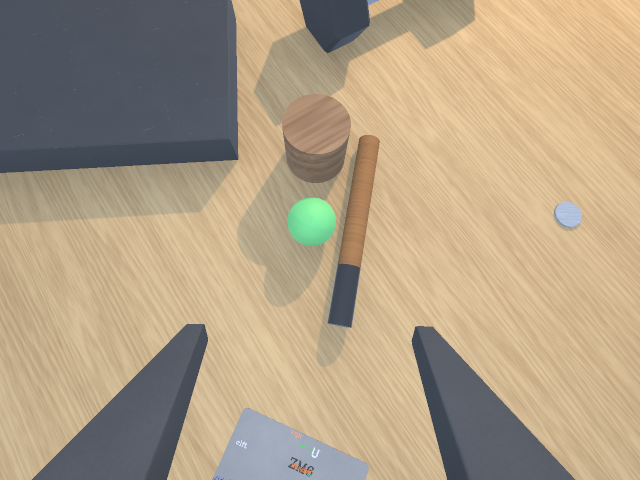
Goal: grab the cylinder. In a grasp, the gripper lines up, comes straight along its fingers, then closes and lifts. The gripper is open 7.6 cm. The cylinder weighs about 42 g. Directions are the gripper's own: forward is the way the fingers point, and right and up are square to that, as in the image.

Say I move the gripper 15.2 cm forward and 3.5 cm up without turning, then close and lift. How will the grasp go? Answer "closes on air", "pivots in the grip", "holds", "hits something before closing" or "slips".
holds

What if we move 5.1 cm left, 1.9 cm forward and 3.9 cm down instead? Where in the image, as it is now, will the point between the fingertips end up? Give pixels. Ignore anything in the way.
(203, 354)

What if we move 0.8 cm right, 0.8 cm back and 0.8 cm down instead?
(331, 365)

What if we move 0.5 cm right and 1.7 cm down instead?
(323, 362)

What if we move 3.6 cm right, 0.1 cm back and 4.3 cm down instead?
(391, 402)

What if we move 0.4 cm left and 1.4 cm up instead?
(299, 305)

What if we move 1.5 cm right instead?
(351, 333)

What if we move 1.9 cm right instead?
(362, 333)

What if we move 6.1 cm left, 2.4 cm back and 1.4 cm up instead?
(94, 362)
